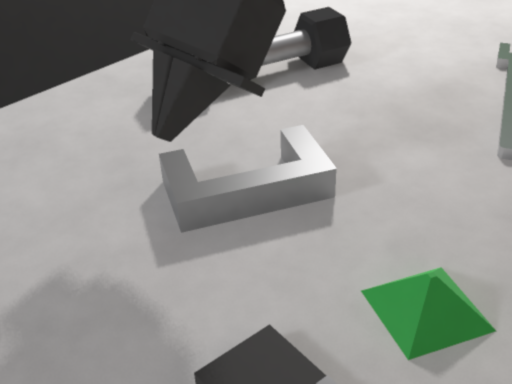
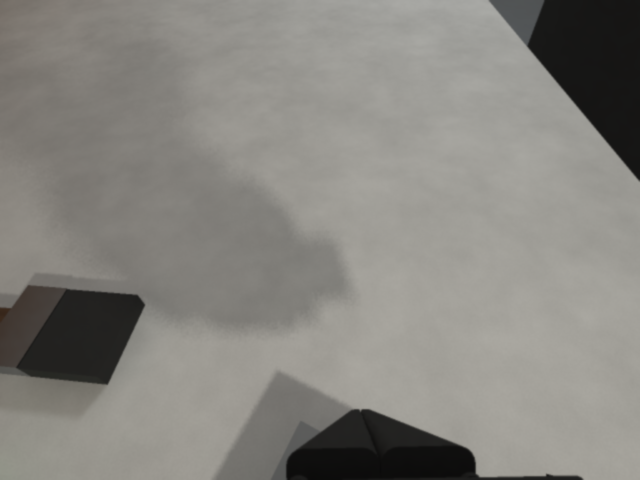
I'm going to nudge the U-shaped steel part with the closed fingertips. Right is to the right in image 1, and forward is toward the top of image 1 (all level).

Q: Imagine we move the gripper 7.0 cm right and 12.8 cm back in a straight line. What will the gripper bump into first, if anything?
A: Nothing
